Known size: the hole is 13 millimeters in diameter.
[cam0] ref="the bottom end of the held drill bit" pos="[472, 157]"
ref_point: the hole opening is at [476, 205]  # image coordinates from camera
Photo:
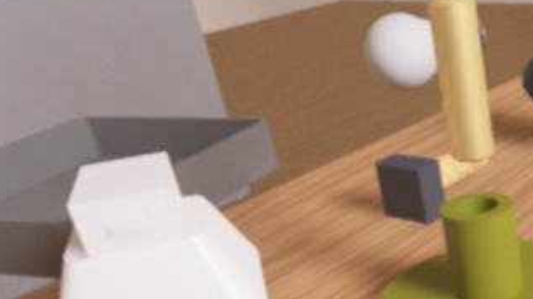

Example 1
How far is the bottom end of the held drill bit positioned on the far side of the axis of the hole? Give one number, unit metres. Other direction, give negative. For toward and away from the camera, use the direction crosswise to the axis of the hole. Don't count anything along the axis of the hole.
0.001
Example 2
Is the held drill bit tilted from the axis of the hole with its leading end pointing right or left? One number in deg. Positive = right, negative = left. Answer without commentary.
0
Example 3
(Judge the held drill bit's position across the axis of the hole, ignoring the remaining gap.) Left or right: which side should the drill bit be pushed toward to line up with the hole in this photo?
left
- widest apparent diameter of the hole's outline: 44 px
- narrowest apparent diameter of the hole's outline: 16 px
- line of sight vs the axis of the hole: 69°
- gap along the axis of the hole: 0.015 m
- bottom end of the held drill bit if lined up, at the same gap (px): [470, 158]
